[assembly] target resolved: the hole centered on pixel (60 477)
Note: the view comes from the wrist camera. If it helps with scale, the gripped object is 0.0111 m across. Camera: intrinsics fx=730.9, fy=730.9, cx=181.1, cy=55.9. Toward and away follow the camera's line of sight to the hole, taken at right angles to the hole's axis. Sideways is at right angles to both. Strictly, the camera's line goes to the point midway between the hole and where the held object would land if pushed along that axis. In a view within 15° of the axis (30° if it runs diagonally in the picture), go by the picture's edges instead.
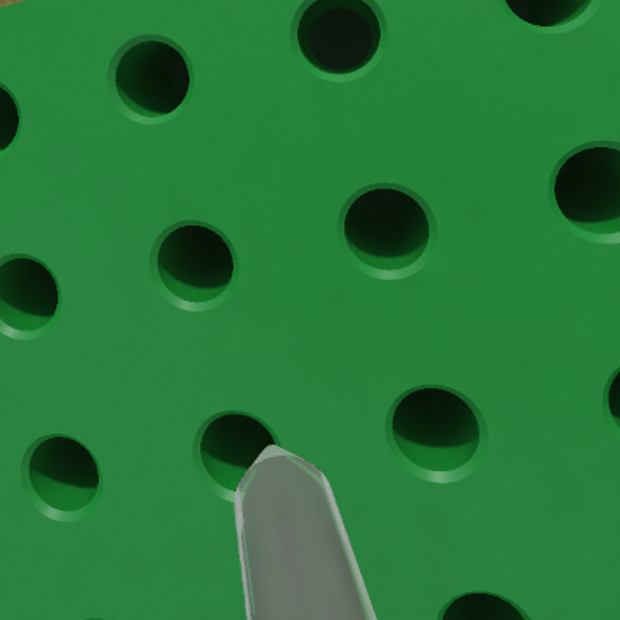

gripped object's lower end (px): (272, 456)
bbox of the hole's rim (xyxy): [26, 440, 96, 515]
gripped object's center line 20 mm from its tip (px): (298, 569)
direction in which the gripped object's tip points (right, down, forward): [0.00, 0.00, 1.00]
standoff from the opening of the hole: 17.5 mm
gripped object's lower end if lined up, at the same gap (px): (11, 551)
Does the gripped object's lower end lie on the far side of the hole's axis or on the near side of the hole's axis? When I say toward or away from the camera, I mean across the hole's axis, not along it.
near side
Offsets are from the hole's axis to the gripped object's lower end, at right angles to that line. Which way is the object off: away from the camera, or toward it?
toward
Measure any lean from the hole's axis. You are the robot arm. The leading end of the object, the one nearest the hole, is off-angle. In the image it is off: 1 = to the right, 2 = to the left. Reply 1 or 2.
2
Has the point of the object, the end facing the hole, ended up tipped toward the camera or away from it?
Away from it
